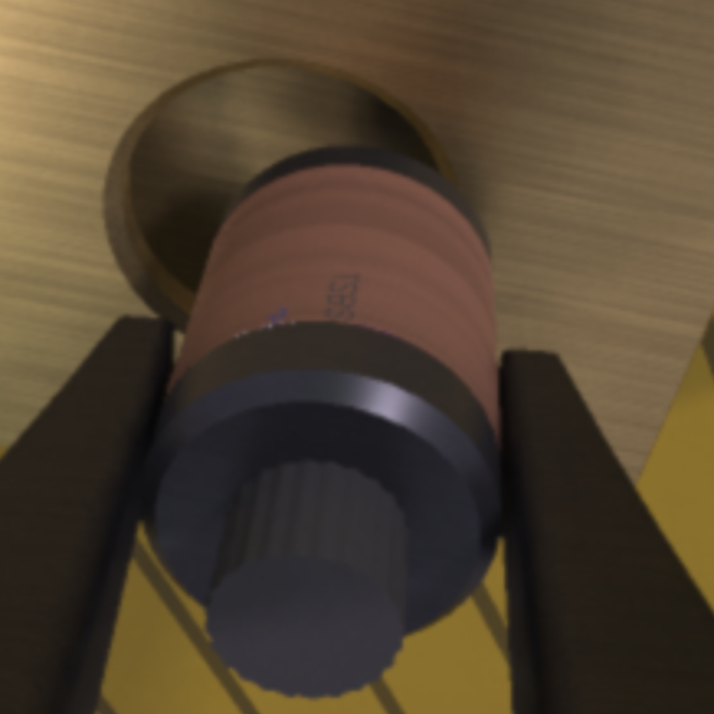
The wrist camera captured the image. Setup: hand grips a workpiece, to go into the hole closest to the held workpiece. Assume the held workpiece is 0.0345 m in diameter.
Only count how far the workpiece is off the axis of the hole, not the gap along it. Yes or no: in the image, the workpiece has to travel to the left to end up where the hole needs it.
Yes
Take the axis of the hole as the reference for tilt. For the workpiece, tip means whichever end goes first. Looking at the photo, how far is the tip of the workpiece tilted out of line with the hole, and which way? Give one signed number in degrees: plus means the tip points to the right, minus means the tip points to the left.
2°
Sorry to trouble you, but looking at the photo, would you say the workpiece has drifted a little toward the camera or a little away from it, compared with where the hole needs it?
away
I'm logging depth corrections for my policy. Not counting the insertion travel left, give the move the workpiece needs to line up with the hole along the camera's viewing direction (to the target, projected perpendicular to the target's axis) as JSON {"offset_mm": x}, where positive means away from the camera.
{"offset_mm": -2.9}
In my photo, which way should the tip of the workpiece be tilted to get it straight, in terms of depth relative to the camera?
Toward the camera
